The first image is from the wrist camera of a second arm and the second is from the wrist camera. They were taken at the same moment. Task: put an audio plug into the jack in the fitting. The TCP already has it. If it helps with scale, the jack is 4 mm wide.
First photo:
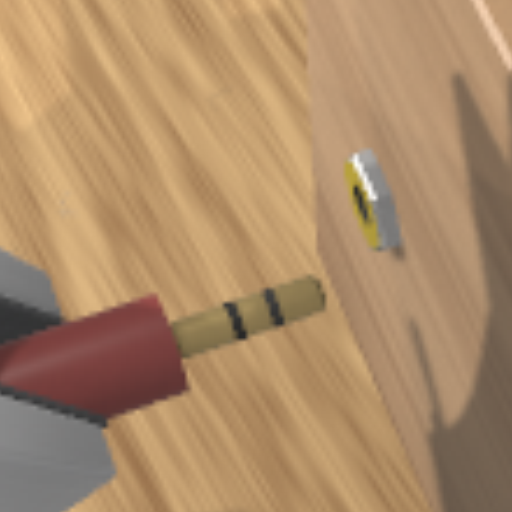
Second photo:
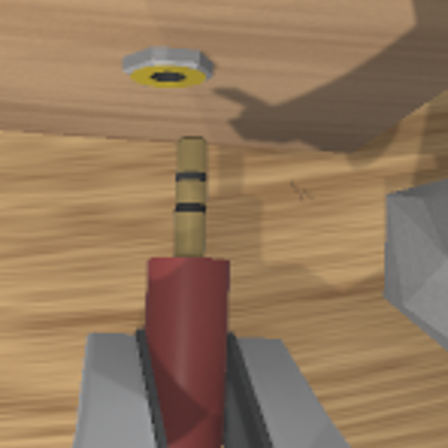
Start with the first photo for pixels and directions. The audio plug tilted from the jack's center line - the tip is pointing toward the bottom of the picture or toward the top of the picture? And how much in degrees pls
Up, 1 degree

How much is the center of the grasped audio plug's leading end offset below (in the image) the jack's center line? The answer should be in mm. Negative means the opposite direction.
+6.1

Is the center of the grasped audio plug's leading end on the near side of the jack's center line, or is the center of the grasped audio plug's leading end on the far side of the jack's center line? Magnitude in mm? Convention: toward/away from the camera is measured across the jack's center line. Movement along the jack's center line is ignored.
Far side, 2.8 mm

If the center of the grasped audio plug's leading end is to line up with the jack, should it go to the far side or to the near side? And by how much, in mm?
Near side, 2.8 mm

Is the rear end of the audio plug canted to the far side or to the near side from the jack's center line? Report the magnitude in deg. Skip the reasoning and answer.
Far side, 1 degree
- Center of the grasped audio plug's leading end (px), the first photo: [321, 291]
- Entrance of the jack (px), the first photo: [361, 204]
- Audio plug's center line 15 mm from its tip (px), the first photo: [161, 346]
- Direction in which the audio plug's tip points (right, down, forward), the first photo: [0.93, -0.31, 0.22]
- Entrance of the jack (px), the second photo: [168, 76]
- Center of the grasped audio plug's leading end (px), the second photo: [192, 137]
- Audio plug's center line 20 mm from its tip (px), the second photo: [186, 314]
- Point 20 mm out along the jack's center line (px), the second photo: [162, 259]
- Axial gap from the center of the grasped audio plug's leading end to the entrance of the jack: 5.3 mm
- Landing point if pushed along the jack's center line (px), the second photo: [193, 92]
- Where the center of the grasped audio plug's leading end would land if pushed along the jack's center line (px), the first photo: [378, 272]
